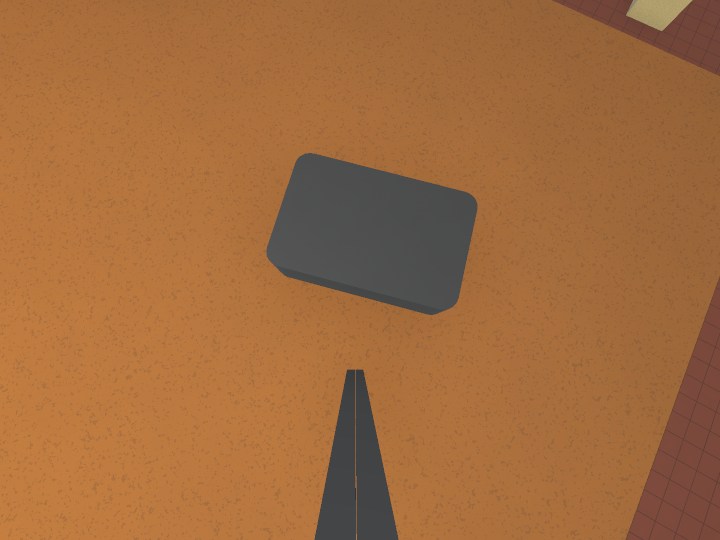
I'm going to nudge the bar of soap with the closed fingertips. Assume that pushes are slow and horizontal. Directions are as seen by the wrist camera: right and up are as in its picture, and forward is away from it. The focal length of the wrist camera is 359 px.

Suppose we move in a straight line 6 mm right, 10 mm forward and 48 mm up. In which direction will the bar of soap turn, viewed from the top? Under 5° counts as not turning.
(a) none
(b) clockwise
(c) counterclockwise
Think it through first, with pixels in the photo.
The push goes from (355, 380) to (368, 265).
In the photo, it goes mostly up.
The center of mass is at (372, 236).
The push's line passes through the center of mass.
Pushing up, through the center of mass, slides it with almost no turn.
Answer: a
